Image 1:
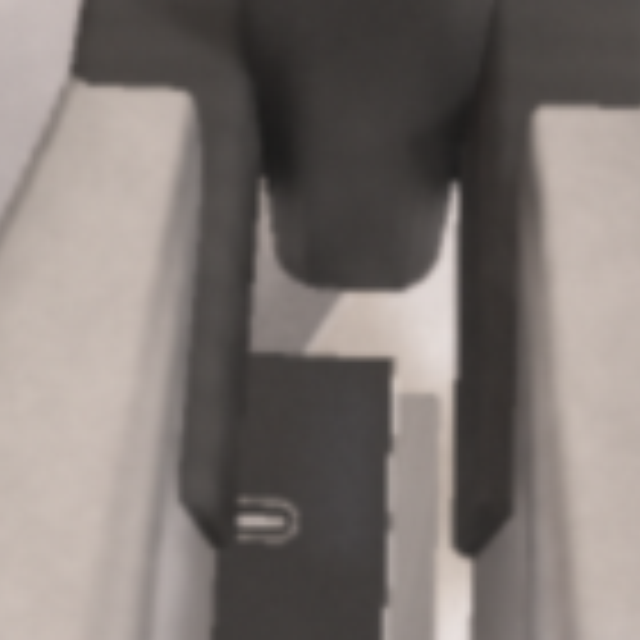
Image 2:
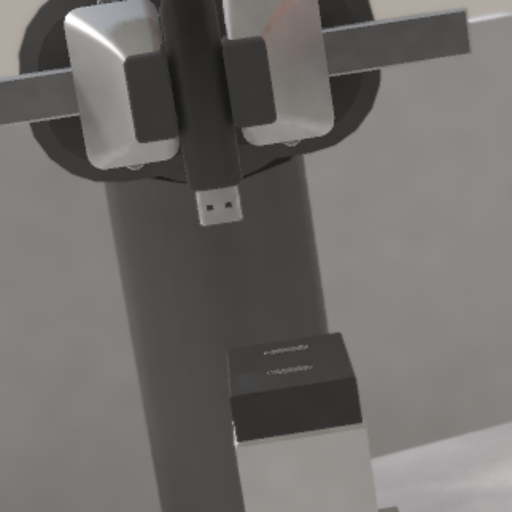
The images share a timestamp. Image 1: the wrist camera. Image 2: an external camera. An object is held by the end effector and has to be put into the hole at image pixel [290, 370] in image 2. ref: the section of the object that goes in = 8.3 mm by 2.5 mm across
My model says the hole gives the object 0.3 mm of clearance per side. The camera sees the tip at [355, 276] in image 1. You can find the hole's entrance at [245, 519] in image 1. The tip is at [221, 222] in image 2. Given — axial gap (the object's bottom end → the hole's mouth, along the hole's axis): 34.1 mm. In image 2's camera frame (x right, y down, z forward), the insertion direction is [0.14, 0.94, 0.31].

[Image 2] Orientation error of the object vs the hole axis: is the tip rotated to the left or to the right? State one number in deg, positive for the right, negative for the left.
0
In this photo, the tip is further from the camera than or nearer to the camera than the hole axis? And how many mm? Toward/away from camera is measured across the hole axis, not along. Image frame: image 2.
12 mm nearer
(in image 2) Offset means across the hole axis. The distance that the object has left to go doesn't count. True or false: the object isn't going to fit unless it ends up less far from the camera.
False
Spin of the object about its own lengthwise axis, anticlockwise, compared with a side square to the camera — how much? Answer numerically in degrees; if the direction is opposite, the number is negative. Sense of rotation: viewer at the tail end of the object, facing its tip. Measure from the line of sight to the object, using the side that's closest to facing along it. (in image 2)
-1
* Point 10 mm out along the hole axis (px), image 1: [237, 501]
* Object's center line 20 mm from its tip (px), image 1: [360, 158]
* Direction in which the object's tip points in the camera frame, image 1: [-0.02, 0.48, 0.88]
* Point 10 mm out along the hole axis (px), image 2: [282, 323]
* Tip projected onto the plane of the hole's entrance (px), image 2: [248, 389]
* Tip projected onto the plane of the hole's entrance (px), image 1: [350, 394]
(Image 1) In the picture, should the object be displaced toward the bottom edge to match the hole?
Yes
